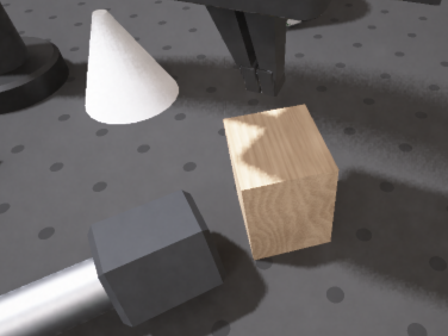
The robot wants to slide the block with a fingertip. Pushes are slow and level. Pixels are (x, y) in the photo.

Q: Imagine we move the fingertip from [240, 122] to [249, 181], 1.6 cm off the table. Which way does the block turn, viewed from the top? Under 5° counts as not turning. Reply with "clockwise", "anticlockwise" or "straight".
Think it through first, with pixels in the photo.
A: In the photo, it goes mostly down.
The center of mass is at [279, 183]. Projected to the push's height, it's at [279, 197].
The push's line passes left of the center of mass.
Pushing down, left of the center of mass, turns it counterclockwise.
Answer: anticlockwise
